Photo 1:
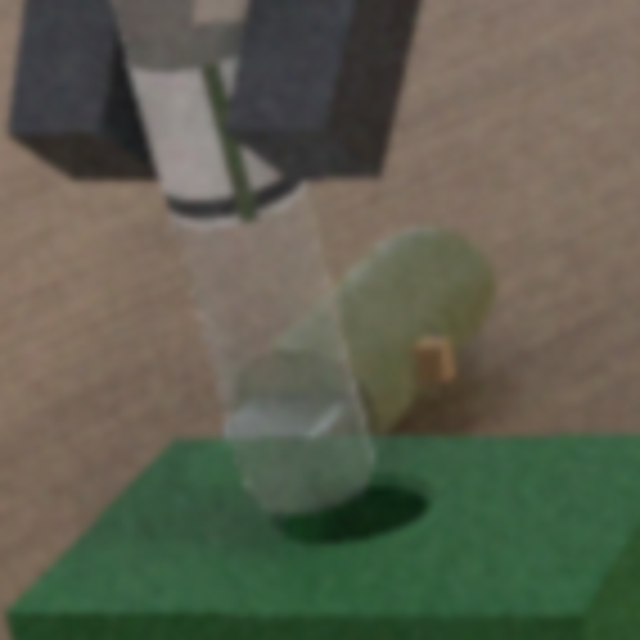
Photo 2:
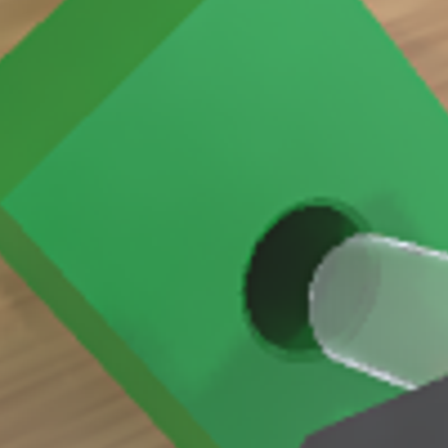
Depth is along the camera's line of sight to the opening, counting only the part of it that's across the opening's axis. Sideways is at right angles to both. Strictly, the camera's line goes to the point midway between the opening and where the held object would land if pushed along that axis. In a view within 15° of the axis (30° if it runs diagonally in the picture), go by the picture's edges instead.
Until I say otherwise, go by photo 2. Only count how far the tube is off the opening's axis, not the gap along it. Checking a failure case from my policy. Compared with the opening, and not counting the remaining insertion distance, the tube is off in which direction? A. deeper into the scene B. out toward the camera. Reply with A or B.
A
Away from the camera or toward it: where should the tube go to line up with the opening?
Toward it
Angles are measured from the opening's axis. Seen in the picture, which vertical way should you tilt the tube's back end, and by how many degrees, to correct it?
Down, 3°
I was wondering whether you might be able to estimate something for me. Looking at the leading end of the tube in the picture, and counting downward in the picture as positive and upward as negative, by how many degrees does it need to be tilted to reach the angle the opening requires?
-3°
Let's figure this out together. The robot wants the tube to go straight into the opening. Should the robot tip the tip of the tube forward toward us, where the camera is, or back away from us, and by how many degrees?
Back away from us, 3 degrees.
